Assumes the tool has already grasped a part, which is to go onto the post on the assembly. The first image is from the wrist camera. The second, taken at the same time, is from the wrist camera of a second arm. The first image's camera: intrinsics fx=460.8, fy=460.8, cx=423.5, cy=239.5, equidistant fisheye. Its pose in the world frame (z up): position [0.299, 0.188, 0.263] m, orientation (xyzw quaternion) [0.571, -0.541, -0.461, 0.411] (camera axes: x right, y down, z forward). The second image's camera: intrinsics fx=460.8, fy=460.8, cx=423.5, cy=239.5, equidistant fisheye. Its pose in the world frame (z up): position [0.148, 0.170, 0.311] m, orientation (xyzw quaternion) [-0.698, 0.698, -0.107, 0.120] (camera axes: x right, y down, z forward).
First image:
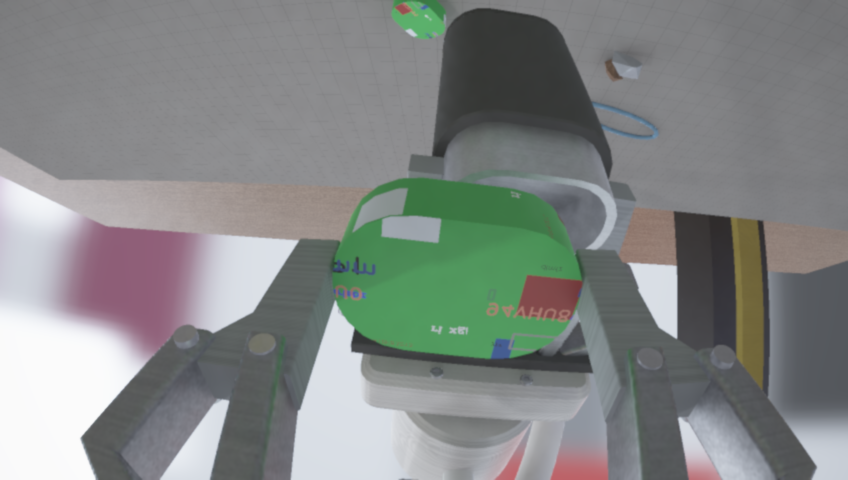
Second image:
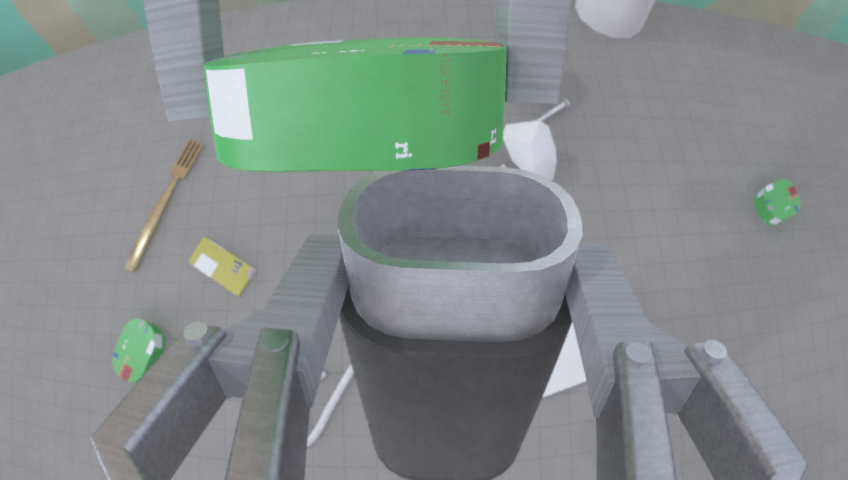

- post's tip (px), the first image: [529, 220]
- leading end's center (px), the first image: [457, 250]
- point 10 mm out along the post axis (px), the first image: [532, 248]
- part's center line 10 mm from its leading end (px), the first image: [457, 275]
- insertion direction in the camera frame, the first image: [0.08, -0.74, 0.67]
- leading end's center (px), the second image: [357, 137]
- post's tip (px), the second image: [460, 210]
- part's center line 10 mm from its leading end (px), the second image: [354, 84]
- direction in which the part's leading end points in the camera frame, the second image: [0.01, 0.88, 0.48]
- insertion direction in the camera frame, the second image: [0.01, 0.73, 0.68]
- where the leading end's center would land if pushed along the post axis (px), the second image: [365, 201]
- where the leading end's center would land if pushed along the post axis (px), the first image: [459, 206]
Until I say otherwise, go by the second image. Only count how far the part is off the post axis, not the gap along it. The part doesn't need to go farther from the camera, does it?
No, it doesn't.
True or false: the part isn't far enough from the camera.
False
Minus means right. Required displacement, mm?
-19.1 mm
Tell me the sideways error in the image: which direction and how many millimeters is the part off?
Left, 19.1 mm
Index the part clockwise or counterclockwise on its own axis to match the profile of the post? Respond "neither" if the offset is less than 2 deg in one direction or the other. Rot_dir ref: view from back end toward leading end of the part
neither
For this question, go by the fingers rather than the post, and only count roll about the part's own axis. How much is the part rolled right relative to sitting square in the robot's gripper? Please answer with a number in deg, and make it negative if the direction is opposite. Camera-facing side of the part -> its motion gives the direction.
-5
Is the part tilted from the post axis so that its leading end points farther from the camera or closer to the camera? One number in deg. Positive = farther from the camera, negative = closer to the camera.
-14
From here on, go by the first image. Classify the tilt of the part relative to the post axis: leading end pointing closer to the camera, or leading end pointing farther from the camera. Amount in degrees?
14 deg farther
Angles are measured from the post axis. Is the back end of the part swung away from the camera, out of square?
No
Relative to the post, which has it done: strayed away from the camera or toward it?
toward
